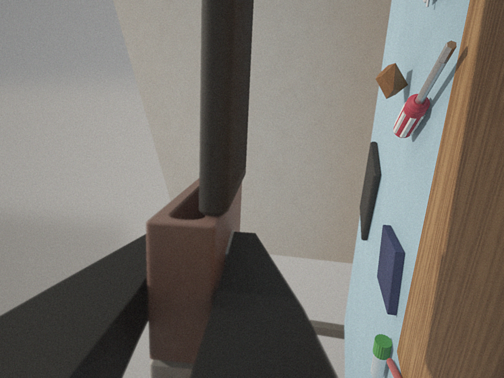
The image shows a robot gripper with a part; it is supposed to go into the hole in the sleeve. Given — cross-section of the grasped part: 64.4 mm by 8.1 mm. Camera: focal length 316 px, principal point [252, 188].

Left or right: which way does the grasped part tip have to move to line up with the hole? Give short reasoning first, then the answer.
Leading end at [227, 190], hole at [208, 190]
Gap along the axis ≈ 0.2 mm
Pushed straight in, it lands at [227, 191]
Its miss has a component of 19.3 px right
Scale that way ≈ 2.75 px/mm
Offset = 19.3 / 2.75 = 7.0 mm
Final answer: Left

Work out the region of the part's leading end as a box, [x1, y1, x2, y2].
[206, 175, 242, 215]

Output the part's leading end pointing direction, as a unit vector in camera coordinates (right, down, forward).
[-0.05, 0.97, 0.23]

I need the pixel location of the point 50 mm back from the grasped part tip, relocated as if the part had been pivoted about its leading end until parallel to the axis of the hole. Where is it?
[232, 43]

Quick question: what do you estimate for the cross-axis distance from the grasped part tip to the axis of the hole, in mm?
7.0 mm
